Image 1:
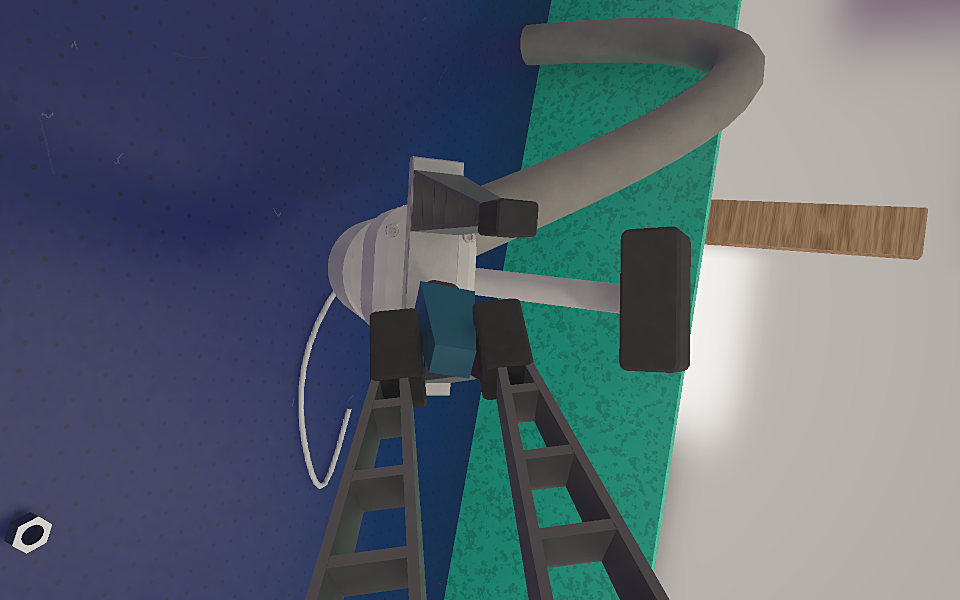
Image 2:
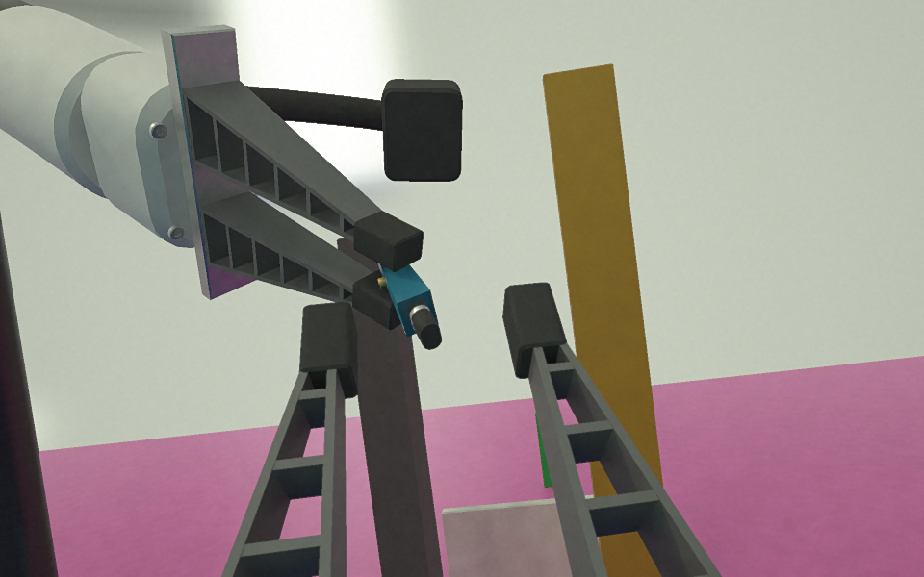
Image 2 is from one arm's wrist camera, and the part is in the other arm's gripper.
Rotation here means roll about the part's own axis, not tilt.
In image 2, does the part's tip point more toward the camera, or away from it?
Toward

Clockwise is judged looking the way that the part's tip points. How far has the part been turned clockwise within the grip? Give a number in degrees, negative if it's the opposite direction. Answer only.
17
